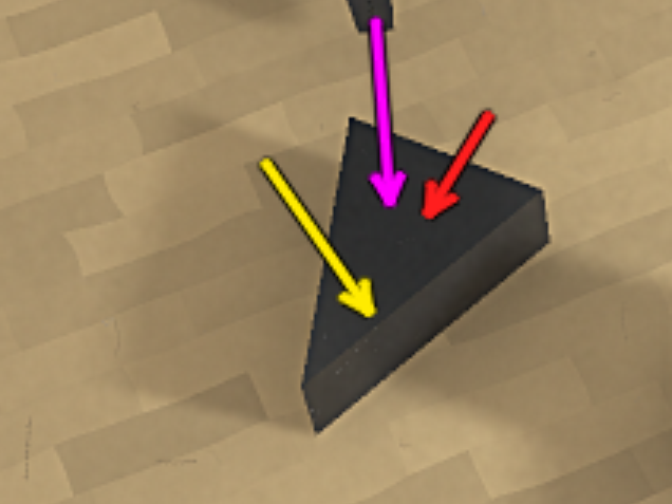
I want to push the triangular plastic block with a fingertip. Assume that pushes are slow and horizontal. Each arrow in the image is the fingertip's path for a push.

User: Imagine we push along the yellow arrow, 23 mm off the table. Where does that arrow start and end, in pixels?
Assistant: From (266, 163) to (368, 310)

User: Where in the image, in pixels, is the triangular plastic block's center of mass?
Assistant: (405, 254)

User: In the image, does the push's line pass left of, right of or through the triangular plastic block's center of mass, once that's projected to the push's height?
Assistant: Left of it

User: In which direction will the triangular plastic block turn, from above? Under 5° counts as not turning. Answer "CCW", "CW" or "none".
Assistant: CCW
